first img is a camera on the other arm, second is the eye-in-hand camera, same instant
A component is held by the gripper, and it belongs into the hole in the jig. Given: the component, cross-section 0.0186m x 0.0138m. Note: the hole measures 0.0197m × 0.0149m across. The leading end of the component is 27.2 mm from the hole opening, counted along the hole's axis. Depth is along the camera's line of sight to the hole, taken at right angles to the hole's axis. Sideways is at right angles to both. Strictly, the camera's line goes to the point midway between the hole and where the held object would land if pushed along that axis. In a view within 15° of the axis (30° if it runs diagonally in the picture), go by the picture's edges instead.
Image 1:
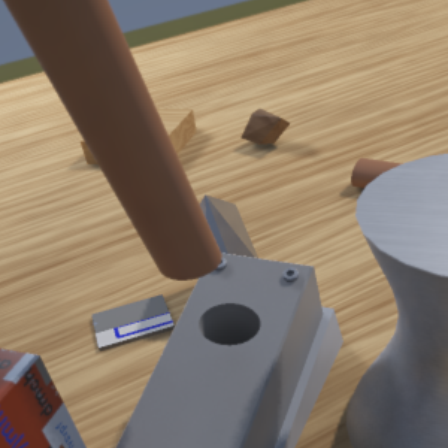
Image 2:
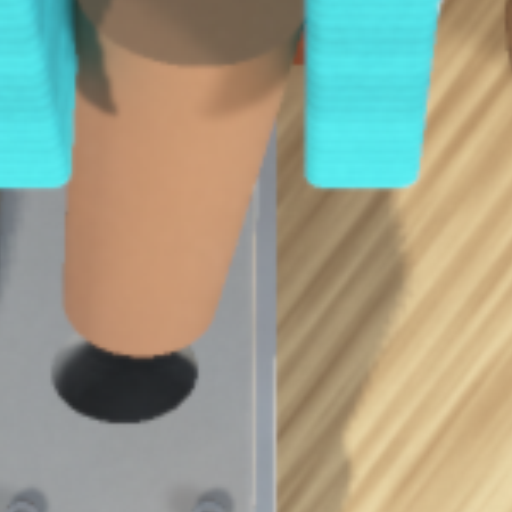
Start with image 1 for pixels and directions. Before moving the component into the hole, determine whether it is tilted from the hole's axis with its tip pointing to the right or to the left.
Right
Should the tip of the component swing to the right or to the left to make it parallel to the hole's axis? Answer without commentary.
Left
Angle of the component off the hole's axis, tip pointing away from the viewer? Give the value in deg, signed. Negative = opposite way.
-8.2
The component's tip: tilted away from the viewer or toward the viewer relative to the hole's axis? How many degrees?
Toward, 8.2°
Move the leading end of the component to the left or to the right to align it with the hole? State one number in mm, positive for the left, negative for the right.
-2.7
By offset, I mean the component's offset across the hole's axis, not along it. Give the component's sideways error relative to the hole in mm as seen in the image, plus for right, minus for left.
-2.7 mm
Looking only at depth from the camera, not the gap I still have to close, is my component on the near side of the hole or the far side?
It's on the far side.
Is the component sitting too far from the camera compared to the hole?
Yes
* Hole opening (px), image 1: [229, 323]
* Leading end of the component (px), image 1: [189, 261]
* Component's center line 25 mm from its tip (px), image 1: [148, 180]
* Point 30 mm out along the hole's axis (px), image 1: [199, 257]
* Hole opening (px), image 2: [124, 370]
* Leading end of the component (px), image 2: [139, 301]
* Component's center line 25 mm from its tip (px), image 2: [150, 240]
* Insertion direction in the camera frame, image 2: [0.00, 0.33, 0.94]
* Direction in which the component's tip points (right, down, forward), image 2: [-0.12, 0.24, 0.96]
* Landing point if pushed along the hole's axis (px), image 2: [154, 372]
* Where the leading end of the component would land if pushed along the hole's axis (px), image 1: [217, 320]
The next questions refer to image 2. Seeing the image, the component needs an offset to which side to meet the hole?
The left
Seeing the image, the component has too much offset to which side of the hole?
The right
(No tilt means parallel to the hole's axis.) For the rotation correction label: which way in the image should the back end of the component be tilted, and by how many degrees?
Left, 5.4°
